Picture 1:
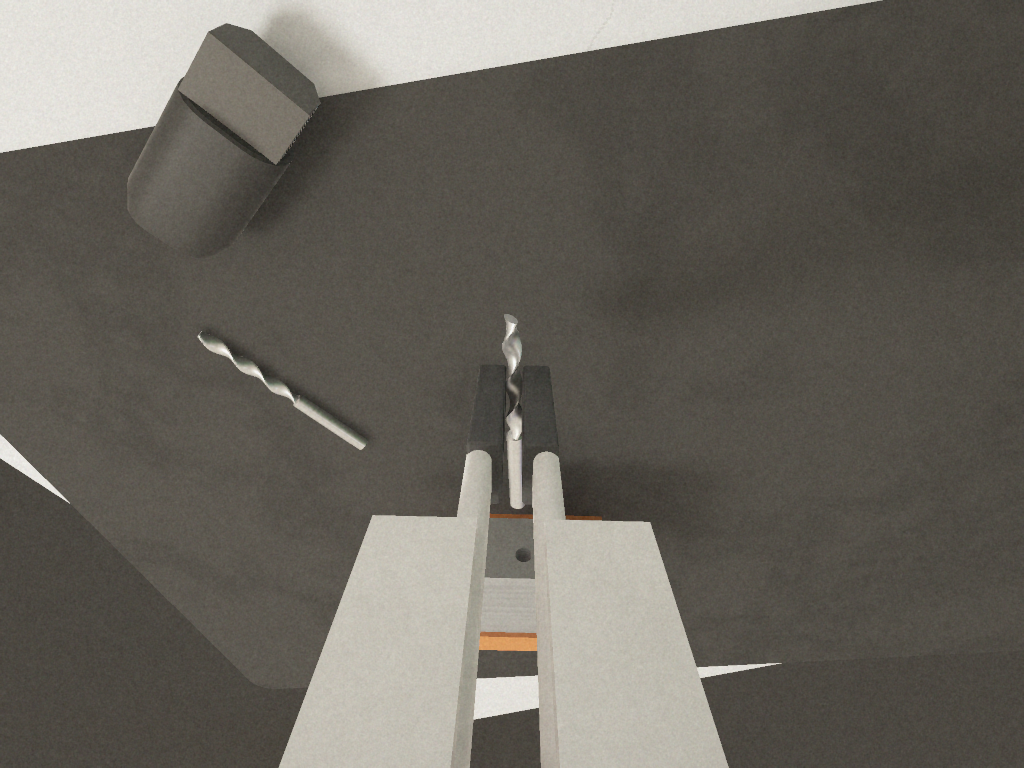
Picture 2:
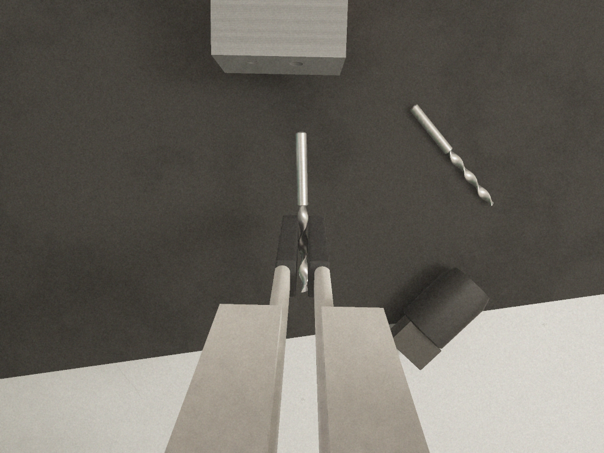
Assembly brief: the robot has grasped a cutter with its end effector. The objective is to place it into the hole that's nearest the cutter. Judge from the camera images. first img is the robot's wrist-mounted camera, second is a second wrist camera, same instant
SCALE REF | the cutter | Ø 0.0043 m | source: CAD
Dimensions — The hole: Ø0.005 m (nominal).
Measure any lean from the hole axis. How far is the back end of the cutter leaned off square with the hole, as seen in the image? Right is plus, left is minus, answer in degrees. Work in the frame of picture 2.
3°

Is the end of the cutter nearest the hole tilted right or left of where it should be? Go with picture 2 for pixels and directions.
left

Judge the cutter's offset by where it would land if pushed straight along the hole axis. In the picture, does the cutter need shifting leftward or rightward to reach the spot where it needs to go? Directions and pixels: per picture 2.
It needs shifting leftward.

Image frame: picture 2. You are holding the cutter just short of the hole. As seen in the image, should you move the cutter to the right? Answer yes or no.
No
